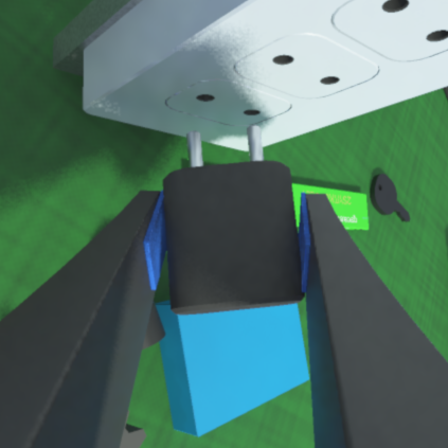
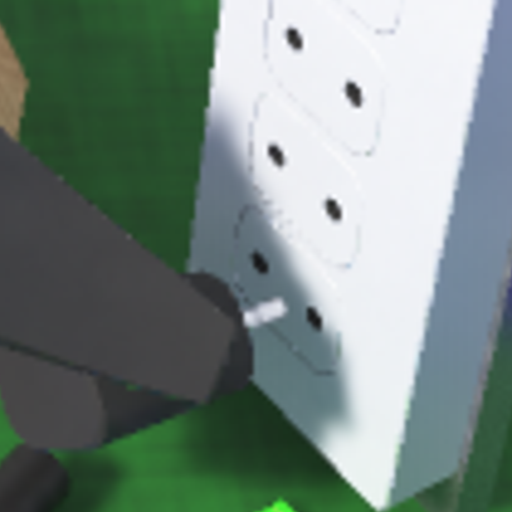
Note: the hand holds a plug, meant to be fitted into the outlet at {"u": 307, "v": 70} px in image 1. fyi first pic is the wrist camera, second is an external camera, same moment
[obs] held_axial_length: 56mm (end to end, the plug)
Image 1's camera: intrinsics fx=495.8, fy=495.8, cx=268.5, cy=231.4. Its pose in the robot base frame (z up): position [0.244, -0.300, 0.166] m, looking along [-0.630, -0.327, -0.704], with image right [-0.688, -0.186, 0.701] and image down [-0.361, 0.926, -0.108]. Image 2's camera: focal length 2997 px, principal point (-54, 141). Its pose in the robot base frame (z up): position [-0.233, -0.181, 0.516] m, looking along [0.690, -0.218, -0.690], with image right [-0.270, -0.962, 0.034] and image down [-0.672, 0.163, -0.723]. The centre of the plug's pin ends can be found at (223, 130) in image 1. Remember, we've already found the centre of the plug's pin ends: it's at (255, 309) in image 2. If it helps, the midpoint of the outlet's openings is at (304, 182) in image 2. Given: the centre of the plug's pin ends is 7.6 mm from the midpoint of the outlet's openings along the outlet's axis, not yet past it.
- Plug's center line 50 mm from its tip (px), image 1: (237, 288)
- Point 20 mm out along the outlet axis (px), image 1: (310, 142)
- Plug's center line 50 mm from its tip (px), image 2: (66, 384)
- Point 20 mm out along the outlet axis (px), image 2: (227, 218)
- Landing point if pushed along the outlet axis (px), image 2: (283, 295)
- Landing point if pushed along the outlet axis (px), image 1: (222, 106)

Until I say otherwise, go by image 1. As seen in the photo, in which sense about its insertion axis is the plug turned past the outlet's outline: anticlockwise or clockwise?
anticlockwise

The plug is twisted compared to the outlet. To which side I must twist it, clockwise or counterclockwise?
Clockwise

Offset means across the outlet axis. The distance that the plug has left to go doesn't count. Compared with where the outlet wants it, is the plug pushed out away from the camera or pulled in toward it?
Pushed out

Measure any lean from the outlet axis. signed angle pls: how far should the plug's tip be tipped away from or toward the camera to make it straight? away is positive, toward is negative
-4°

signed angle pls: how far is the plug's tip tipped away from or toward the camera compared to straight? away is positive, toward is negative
+4°

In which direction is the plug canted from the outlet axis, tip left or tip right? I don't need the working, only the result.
Left

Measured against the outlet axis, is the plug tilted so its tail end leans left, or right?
Right
